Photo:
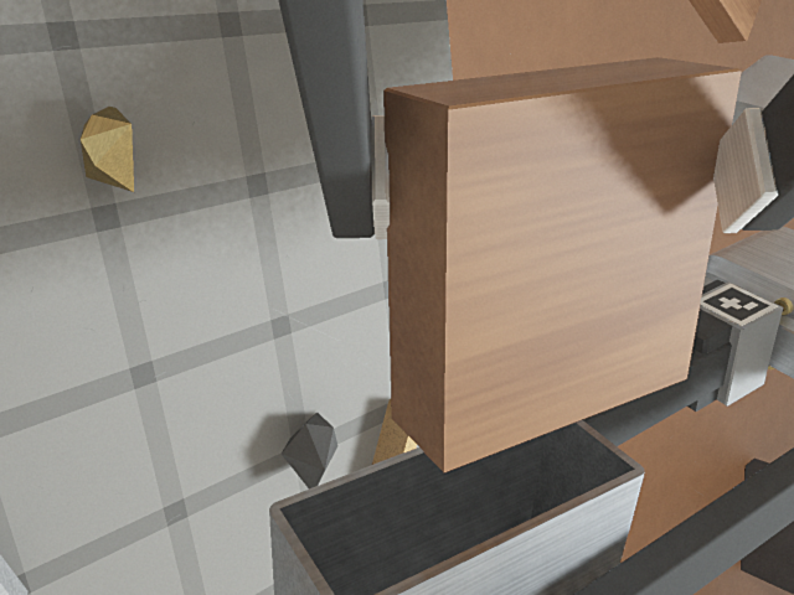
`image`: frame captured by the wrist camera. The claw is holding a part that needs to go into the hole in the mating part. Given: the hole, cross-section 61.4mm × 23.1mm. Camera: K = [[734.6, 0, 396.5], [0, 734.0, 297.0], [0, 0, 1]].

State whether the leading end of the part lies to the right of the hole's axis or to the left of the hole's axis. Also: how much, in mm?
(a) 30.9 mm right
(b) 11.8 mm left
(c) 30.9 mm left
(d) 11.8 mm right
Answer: d
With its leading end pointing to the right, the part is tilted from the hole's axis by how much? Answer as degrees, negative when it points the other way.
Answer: 4
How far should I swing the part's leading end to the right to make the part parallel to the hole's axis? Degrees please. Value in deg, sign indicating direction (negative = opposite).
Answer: -4
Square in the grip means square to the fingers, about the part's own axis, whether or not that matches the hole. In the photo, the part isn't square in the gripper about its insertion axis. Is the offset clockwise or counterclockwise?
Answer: Counterclockwise
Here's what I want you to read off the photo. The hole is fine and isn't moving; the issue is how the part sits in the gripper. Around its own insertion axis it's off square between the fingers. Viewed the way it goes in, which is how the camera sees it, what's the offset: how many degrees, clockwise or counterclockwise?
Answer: 29 degrees counterclockwise
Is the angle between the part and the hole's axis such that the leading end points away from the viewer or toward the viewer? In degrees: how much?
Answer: 2° toward
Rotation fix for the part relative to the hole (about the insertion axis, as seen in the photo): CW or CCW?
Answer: CCW
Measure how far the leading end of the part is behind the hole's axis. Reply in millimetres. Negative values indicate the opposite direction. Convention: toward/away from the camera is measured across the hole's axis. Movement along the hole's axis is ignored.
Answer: 16.1
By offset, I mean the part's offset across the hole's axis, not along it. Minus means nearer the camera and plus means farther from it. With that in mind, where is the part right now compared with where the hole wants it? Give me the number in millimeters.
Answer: +16.1 mm
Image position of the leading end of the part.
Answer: (544, 399)
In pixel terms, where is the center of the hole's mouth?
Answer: (465, 487)
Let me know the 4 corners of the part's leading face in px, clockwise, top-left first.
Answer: (391, 420), (620, 343), (686, 380), (443, 474)
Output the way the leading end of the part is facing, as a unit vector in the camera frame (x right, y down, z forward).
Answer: [0.02, 0.90, 0.43]
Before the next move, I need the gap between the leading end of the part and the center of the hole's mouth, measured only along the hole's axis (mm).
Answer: 10.2
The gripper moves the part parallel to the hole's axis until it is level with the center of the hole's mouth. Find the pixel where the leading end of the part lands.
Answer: (537, 442)
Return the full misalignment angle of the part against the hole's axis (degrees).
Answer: 5
